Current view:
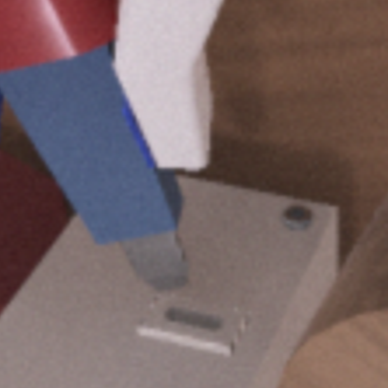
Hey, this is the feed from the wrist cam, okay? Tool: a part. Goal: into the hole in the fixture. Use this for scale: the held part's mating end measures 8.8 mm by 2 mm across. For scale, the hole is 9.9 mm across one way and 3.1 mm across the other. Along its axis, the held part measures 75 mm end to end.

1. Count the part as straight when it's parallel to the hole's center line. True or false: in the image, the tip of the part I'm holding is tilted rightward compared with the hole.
True

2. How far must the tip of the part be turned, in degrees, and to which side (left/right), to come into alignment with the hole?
13.4 degrees, left

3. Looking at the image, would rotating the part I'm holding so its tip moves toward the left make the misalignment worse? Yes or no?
No

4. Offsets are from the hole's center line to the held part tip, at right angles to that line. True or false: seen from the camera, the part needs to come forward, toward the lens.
True

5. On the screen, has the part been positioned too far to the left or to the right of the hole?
It has been positioned too far to the left.

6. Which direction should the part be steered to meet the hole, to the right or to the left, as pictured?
It should be steered to the right.

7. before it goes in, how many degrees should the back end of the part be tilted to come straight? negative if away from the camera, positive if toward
+7.4°

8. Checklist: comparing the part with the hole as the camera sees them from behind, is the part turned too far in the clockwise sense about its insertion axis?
No

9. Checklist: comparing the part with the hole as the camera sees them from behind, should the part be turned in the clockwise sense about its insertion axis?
Yes
